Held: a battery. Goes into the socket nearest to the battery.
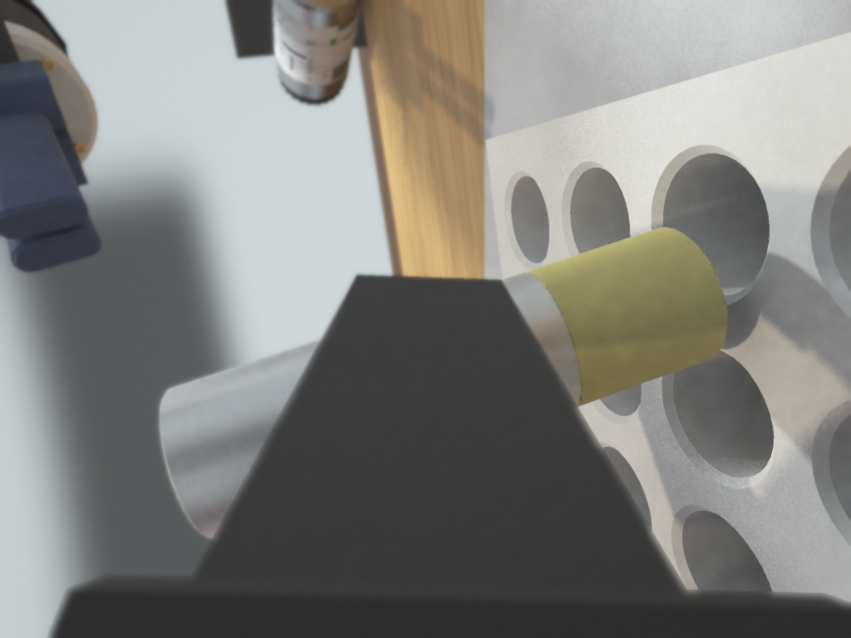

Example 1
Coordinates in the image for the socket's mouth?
(702, 227)

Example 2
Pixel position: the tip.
(681, 293)

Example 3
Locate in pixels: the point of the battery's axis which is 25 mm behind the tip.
(505, 354)

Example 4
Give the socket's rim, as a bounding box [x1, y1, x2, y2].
[656, 154, 761, 298]

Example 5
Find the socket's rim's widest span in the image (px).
144

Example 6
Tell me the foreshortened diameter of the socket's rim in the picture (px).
104

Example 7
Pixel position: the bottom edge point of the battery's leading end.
(702, 359)

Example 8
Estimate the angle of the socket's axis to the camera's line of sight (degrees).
50

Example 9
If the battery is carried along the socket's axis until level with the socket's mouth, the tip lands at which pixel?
(712, 286)

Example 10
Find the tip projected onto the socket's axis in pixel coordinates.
(671, 234)

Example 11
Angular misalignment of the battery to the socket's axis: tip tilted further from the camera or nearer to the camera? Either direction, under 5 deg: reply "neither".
nearer

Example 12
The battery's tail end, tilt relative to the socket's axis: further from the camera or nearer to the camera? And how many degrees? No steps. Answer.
7 deg further

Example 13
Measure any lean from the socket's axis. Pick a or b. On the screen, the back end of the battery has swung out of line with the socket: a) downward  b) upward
a

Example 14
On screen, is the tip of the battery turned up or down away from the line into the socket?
up

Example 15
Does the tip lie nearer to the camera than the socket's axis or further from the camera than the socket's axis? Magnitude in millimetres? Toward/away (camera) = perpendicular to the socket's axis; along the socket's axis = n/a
0.5 mm further

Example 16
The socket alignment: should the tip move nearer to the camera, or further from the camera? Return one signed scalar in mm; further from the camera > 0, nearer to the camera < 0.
-0.5
